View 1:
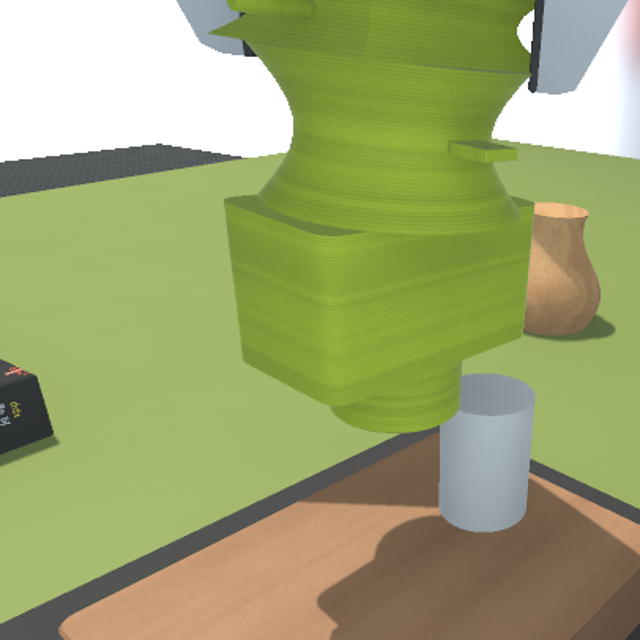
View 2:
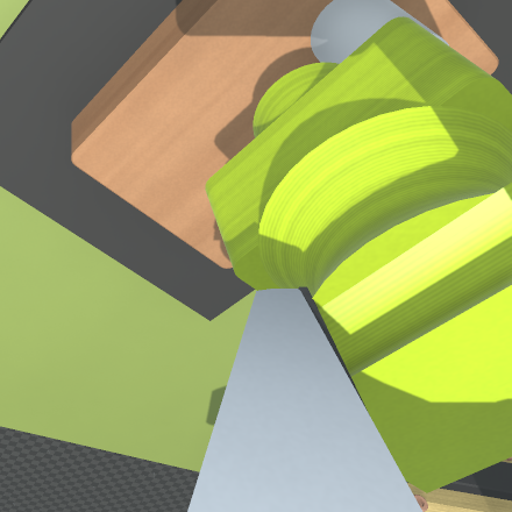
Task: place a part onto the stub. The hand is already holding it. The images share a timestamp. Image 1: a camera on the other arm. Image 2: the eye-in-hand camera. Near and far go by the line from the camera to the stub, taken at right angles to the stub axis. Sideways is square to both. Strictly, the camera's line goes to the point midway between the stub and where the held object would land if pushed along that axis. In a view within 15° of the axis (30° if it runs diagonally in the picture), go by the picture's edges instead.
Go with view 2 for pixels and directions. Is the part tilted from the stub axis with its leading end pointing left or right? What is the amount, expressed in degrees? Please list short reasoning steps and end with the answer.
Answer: Leading end at (309, 115)
50 mm back along its center line: (430, 279)
If it were straight, that would be at (423, 279)
The difference has a component of 5.3 px right
At about 7.83 px/mm, that's 5.3 / 7.83 = 0.7 mm
Its tail end leans asin(0.7 / 50) = 1° that way, so its leading end points left
Answer: 1 degree left
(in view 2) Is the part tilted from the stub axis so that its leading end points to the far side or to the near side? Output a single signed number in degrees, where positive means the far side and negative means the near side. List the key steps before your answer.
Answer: Leading end at (309, 115)
50 mm back along its center line: (430, 279)
If it were straight, that would be at (423, 279)
The difference has a component of 3.8 px to the far side
At about 5.02 px/mm, that's 3.8 / 5.02 = 0.8 mm
Its tail end leans asin(0.8 / 50) = 1° that way, so its leading end points to the near side
Answer: -1
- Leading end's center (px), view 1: (396, 402)
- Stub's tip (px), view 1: (488, 393)
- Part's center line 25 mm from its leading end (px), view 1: (395, 270)
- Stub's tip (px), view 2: (402, 77)
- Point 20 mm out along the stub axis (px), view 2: (453, 125)
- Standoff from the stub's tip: 1.0 mm
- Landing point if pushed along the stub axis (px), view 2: (308, 113)
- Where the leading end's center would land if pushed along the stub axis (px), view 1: (396, 407)
